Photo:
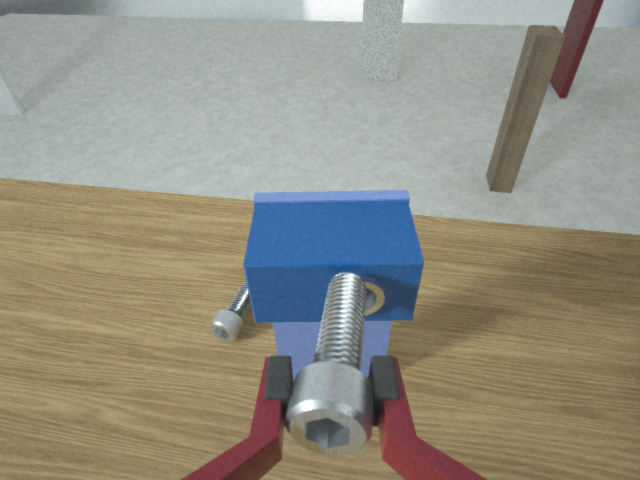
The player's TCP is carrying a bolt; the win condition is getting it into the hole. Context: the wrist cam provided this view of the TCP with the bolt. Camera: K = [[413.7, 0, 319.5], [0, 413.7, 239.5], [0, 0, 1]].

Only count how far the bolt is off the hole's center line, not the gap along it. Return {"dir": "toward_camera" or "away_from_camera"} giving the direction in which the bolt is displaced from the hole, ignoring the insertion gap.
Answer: {"dir": "toward_camera"}
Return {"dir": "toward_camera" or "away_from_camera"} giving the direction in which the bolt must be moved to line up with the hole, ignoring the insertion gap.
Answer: {"dir": "away_from_camera"}
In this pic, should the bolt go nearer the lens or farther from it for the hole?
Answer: Farther
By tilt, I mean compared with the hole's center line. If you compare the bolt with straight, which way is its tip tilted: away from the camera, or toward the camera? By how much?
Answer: Away from the camera, 10.5 degrees
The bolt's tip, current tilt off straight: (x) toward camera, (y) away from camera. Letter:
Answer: y
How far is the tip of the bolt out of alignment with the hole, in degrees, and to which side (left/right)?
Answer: 7.1 degrees, right
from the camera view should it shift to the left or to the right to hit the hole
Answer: to the right
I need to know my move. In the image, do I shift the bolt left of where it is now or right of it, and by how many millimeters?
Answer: Right of it, 3.9 mm
